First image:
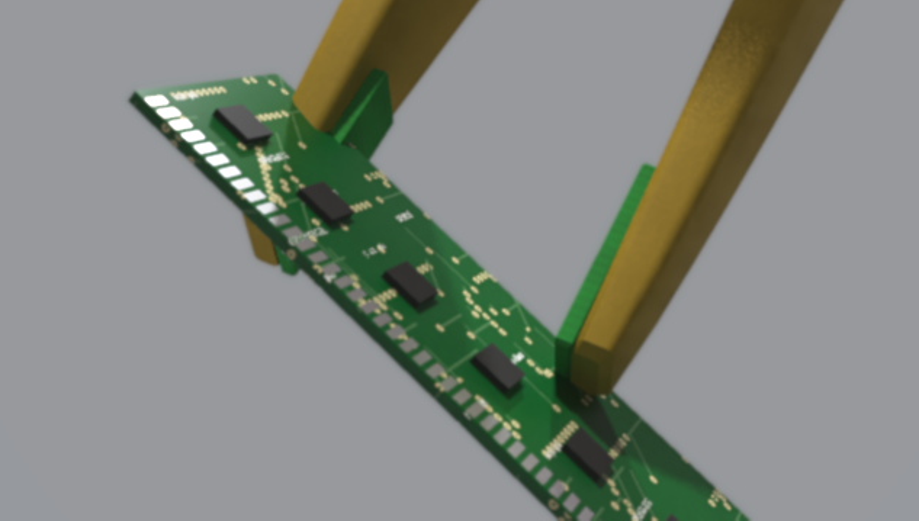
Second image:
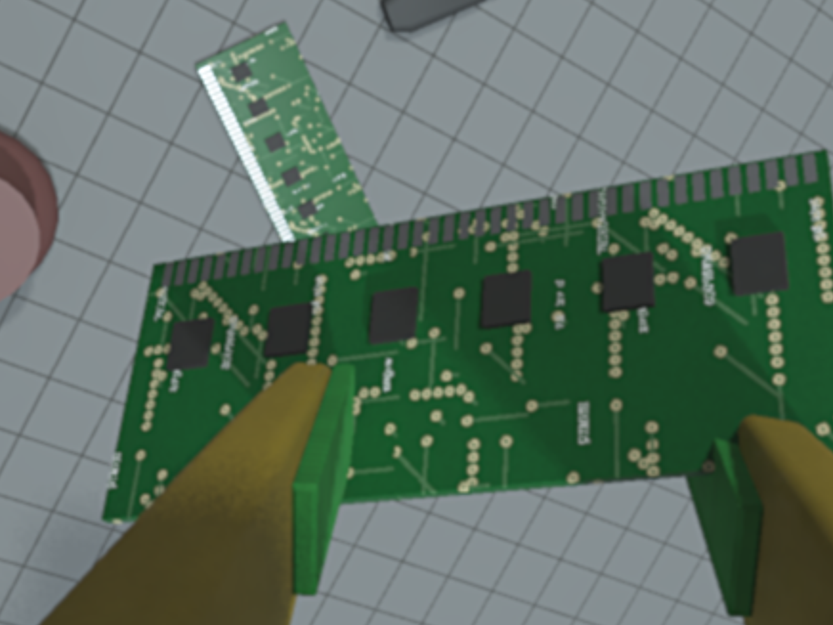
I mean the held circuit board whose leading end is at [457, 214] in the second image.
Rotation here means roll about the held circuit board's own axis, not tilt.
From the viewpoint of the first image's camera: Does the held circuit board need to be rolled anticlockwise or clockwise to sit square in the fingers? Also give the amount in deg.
Anticlockwise, 22.9°

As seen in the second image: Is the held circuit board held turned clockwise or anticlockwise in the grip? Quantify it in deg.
Anticlockwise, 22.9°

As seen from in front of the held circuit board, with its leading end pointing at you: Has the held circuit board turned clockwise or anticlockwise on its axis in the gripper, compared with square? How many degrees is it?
Clockwise, 22.9°
